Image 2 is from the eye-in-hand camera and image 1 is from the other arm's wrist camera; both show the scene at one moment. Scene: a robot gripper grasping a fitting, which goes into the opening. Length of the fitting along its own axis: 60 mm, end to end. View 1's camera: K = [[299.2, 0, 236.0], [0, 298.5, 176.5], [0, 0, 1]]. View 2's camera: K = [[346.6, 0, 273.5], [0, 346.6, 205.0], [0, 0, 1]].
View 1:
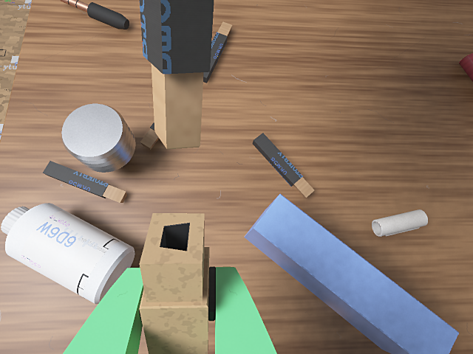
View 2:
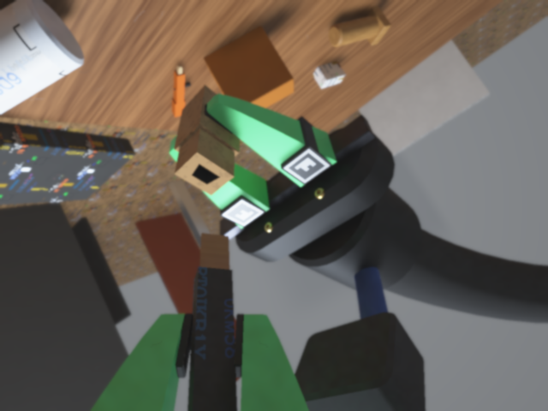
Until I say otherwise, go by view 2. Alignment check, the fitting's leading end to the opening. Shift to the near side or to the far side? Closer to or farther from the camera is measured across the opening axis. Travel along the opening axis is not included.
Near side

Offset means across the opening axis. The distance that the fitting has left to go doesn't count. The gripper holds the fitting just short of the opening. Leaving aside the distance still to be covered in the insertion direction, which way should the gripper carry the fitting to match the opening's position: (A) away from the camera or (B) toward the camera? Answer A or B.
B

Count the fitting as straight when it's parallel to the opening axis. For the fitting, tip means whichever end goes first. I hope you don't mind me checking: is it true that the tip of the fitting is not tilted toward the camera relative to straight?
Yes

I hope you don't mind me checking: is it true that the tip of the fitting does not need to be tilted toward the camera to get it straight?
No

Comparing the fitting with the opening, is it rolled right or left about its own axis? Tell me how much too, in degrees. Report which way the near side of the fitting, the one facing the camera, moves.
Left, 27 degrees

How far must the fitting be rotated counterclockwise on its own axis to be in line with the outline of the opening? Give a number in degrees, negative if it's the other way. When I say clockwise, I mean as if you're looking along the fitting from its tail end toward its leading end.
-27
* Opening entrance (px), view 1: (175, 236)
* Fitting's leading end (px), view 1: (175, 138)
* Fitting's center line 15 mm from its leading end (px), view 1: (175, 54)
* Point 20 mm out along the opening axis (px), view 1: (170, 169)
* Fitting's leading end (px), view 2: (213, 239)
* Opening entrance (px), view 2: (204, 175)
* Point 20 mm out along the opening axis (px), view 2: (200, 214)
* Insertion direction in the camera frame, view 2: [-0.06, -0.74, 0.67]
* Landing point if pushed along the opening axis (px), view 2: (217, 178)
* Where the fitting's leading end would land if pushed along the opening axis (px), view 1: (182, 249)

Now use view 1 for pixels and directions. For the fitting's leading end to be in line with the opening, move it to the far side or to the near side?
Far side

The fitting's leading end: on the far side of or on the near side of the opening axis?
Near side
